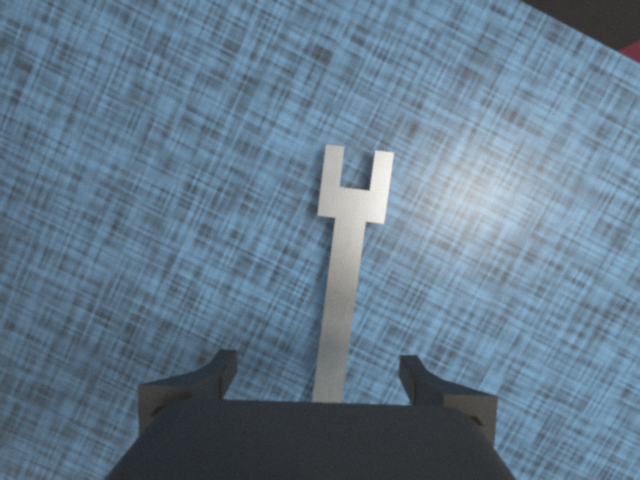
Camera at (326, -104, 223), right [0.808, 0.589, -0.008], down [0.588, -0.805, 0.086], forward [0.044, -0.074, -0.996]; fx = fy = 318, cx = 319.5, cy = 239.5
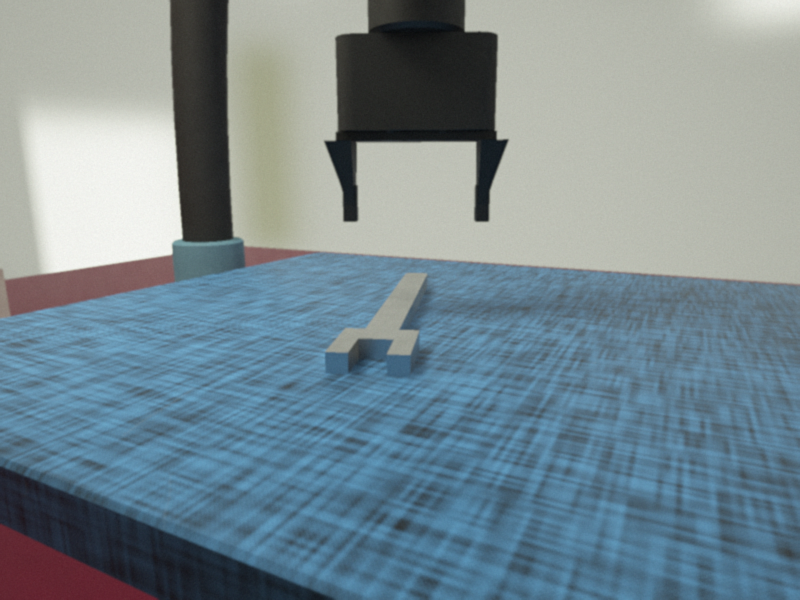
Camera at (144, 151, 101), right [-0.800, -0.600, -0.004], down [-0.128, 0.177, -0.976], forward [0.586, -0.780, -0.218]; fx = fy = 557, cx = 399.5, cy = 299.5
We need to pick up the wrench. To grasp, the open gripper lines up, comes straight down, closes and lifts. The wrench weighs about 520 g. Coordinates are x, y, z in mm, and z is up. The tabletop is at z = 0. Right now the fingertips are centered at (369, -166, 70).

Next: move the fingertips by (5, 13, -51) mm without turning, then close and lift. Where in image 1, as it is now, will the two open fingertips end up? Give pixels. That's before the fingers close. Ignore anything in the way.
(276, 314) and (398, 317)

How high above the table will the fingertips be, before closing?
18 mm

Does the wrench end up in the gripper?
No.

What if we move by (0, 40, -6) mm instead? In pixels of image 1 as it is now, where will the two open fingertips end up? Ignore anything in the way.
(284, 296) and (443, 300)

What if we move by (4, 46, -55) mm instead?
(303, 273) and (425, 277)

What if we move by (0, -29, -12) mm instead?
(213, 392) and (361, 396)

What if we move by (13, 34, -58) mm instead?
(304, 294) and (424, 298)
